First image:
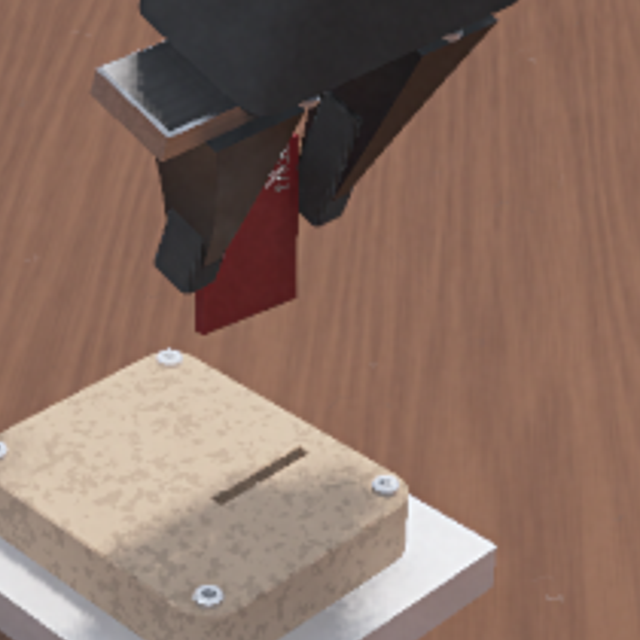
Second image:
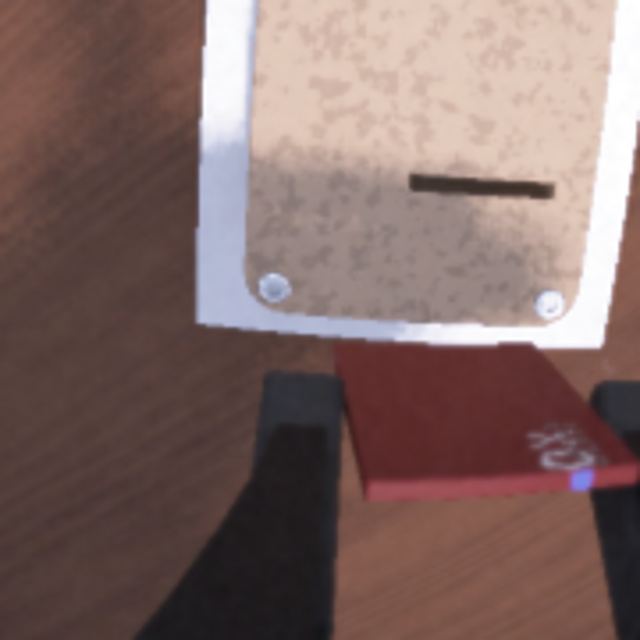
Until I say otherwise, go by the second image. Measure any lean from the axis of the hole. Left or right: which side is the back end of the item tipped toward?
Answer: Right
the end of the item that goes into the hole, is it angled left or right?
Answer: left
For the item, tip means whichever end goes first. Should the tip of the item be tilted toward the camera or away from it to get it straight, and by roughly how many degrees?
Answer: Toward the camera, 4°
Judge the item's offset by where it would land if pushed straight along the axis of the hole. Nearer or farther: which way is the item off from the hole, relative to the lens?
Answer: Farther
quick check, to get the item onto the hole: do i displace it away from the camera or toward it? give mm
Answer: toward the camera, 2.5 mm
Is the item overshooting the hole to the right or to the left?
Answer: left
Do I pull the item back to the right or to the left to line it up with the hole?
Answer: right
